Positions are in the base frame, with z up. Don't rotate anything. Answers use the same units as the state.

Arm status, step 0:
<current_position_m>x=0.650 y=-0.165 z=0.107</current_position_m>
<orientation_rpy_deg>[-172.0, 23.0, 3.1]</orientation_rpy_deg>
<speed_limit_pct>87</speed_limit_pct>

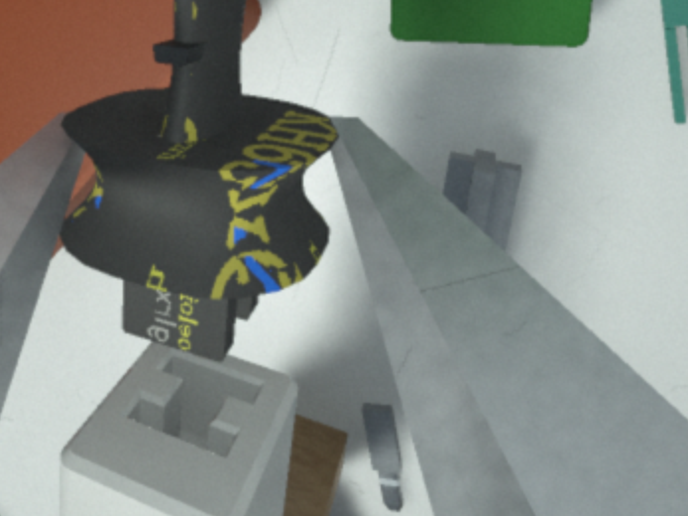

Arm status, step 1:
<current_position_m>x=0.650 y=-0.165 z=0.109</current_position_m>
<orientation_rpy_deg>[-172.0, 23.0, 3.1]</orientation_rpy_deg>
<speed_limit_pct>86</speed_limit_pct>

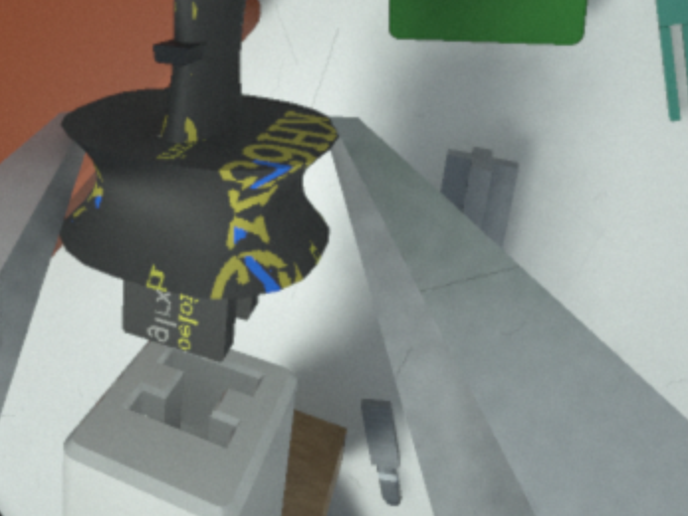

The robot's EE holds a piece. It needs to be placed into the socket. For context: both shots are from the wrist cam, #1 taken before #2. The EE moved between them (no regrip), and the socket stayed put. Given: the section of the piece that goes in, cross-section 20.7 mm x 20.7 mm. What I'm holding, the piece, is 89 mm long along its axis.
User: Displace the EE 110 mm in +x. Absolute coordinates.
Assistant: x=0.760 y=-0.165 z=0.109

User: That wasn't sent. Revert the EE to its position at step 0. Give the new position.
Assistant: x=0.650 y=-0.165 z=0.107
